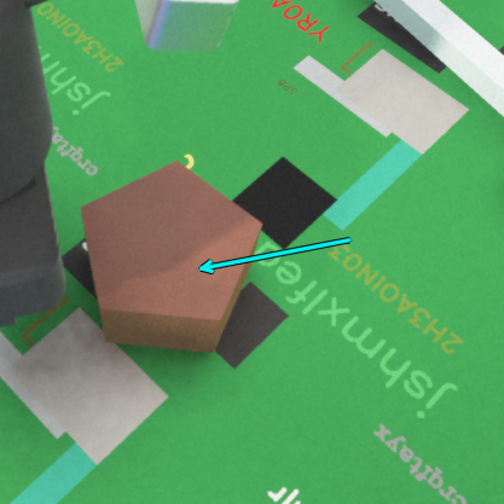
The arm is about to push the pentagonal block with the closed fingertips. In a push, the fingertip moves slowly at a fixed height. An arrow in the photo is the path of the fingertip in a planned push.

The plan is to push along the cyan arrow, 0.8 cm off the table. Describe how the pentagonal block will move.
It slides along with almost no turn.

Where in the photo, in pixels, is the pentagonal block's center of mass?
(167, 261)

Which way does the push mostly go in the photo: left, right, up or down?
left
